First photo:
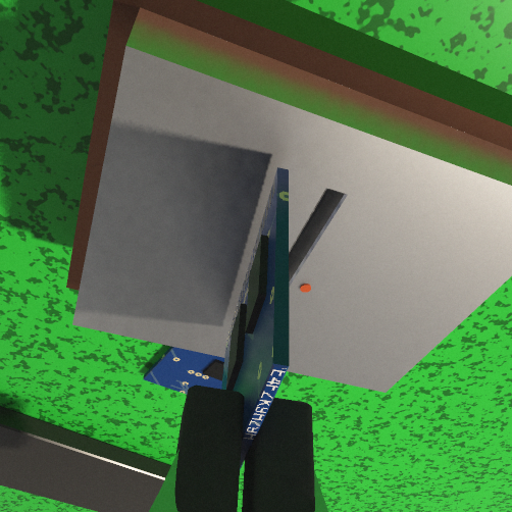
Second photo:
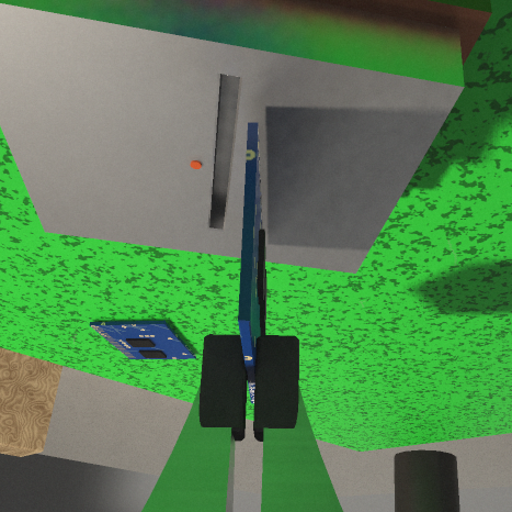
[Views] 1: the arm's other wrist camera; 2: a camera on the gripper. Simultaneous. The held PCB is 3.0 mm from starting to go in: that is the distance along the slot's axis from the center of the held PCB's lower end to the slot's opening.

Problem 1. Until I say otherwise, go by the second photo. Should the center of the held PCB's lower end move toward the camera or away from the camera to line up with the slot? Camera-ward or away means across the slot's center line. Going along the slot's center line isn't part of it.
toward

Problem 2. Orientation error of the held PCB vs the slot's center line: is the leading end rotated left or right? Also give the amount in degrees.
left, 3°

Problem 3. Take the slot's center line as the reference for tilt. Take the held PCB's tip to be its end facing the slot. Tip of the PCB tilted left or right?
Left

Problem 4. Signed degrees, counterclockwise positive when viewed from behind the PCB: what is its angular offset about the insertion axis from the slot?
+8

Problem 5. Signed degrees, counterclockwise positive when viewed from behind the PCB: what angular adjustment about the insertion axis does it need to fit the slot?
-8

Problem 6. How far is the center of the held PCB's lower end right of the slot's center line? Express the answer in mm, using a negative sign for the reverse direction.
7
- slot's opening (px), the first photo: (282, 280)
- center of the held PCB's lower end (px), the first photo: (252, 268)
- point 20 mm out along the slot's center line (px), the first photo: (286, 375)
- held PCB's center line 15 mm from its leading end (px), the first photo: (247, 339)
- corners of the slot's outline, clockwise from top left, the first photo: (327, 190), (344, 195), (249, 346), (236, 343)
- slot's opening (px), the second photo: (221, 167)
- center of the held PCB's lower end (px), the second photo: (257, 200)
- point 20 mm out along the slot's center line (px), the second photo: (209, 264)
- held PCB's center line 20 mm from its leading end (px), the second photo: (253, 296)
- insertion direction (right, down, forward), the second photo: [0.06, -0.91, 0.40]
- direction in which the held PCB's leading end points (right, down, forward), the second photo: [0.01, -0.92, 0.40]
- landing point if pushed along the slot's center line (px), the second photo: (258, 186)
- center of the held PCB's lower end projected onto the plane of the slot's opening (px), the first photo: (252, 255)
